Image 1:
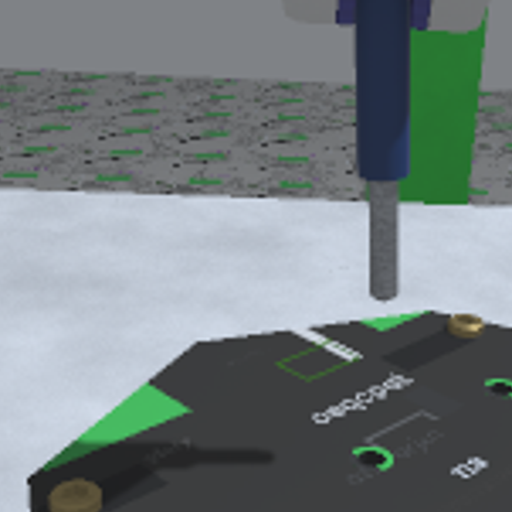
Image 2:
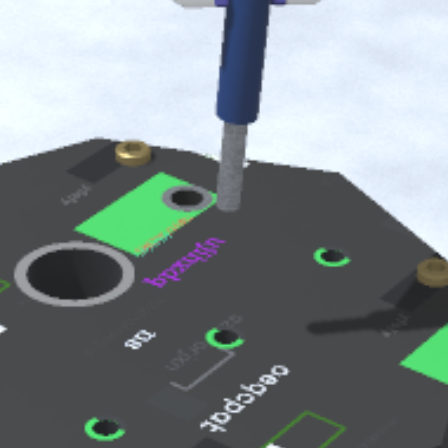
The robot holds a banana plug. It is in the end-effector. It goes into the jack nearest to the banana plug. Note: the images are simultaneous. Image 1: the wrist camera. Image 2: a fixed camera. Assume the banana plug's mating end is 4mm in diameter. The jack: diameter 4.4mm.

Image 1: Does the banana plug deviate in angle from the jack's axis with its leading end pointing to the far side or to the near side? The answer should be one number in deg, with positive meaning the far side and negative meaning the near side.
1

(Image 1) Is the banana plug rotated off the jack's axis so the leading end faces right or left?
right

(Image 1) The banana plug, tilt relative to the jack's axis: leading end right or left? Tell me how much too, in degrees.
right, 4°
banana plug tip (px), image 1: [384, 297]
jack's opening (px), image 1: [371, 458]
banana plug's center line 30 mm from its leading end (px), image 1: [382, 83]
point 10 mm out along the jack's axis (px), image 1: [376, 400]
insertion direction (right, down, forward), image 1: [-0.06, 0.92, 0.38]
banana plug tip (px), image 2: [227, 208]
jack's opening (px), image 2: [225, 337]
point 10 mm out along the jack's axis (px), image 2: [226, 289]
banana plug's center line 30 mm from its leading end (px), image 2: [243, 49]
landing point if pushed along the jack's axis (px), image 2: [225, 337]
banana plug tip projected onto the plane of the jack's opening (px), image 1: [371, 459]
